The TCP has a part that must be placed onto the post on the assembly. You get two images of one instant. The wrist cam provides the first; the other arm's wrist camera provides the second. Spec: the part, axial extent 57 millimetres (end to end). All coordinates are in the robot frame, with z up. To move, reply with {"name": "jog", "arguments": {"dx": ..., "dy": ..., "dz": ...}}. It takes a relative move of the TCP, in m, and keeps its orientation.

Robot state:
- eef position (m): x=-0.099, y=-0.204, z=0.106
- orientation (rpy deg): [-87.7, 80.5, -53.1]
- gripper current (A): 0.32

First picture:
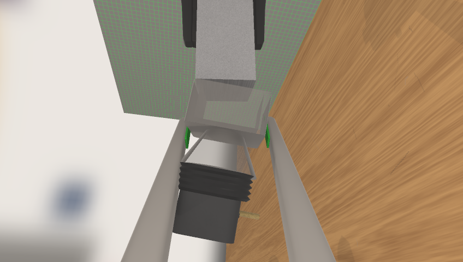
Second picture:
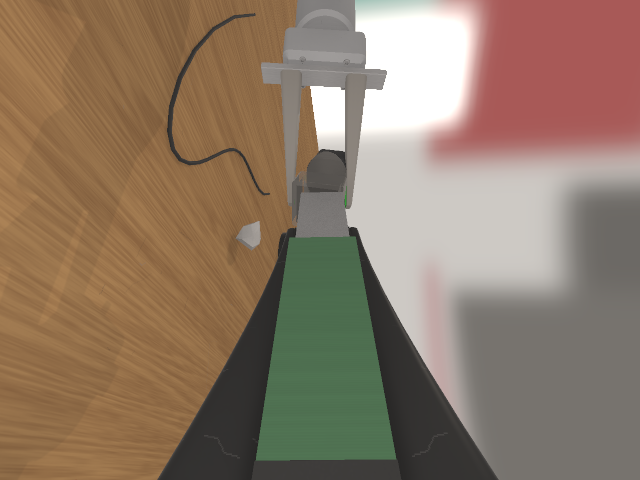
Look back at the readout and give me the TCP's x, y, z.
x=-0.099, y=-0.204, z=0.106
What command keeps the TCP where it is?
{"name": "jog", "arguments": {"dx": 0.000, "dy": 0.000, "dz": 0.000}}
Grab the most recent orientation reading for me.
[-87.7, 80.5, -53.1]
